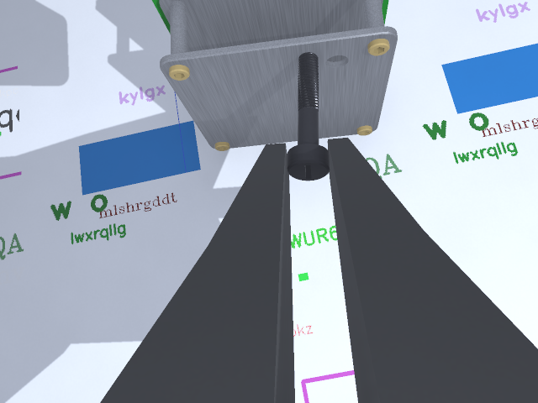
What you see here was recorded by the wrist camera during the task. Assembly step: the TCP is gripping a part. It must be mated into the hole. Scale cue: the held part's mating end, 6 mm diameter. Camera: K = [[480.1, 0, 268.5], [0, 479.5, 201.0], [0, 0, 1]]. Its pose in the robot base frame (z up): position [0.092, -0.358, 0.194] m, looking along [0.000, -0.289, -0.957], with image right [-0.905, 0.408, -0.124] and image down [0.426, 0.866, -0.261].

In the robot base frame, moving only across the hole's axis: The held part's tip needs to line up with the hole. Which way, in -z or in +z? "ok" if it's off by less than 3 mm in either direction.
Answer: -z

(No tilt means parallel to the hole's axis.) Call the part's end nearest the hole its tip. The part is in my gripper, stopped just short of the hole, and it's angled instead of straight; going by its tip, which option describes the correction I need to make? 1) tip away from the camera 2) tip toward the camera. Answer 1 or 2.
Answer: 2

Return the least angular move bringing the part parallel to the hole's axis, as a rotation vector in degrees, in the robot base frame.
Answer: [-8, 3, 5]

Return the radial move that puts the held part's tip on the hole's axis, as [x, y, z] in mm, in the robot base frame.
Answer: [-8.1, 3.0, -4.9]

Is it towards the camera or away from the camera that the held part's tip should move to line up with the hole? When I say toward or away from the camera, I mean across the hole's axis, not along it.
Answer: away

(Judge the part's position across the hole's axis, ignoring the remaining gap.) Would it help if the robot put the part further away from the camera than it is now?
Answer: Yes

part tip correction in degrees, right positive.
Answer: -4

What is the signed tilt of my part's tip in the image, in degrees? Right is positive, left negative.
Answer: 4°

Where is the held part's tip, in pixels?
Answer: (308, 58)

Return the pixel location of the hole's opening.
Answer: (337, 61)

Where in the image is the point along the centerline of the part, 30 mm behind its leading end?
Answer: (308, 145)

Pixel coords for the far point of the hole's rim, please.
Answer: (337, 67)

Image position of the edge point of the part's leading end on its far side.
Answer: (309, 64)

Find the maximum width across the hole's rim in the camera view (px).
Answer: 23 px

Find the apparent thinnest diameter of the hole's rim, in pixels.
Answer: 12 px

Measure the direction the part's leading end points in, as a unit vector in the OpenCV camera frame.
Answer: [0.03, -0.91, 0.41]

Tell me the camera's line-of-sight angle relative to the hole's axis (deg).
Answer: 59 degrees

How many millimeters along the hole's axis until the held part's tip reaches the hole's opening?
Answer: 0.6 mm

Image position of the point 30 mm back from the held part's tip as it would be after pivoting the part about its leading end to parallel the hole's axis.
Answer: (317, 152)

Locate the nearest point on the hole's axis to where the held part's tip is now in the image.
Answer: (337, 63)

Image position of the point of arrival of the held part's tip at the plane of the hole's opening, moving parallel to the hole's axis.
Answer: (308, 56)

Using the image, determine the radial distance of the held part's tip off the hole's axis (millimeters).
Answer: 9.9 mm
